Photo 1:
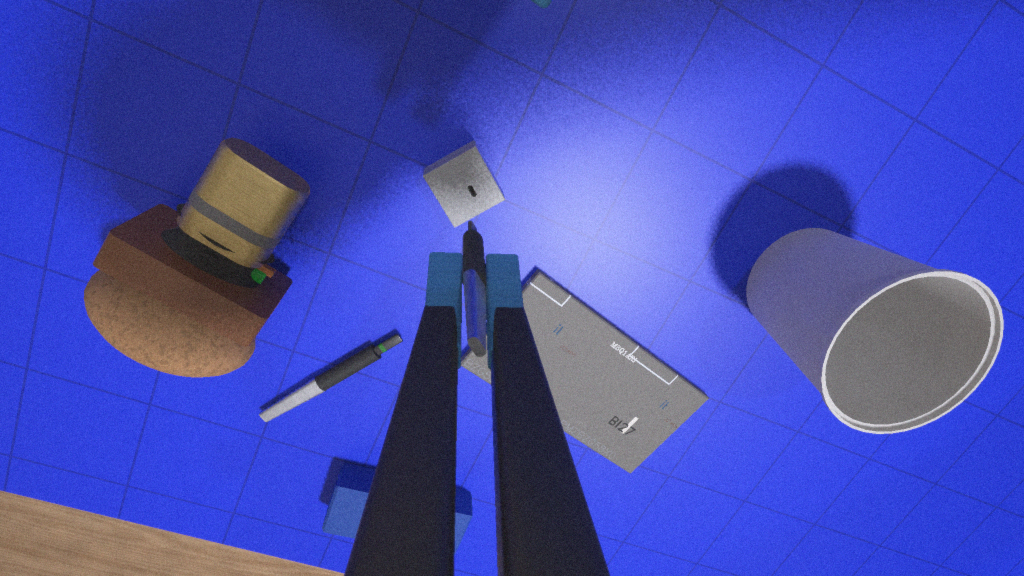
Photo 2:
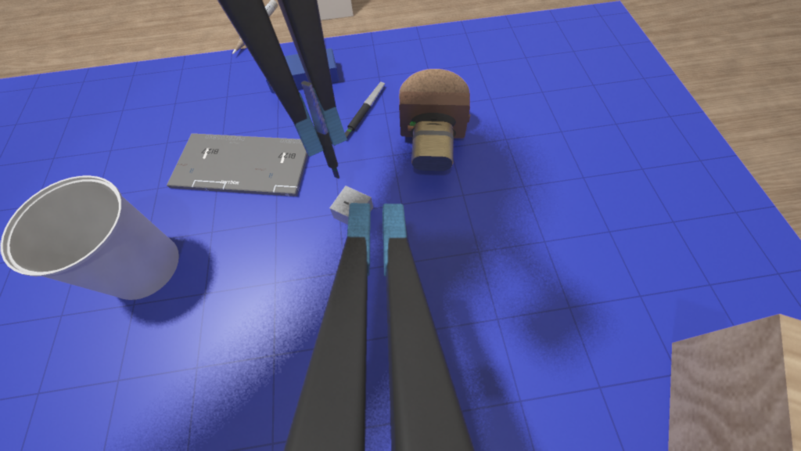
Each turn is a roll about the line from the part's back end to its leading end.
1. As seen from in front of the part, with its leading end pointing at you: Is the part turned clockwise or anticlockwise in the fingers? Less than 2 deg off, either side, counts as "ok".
Clockwise
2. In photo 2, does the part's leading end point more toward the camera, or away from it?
Away
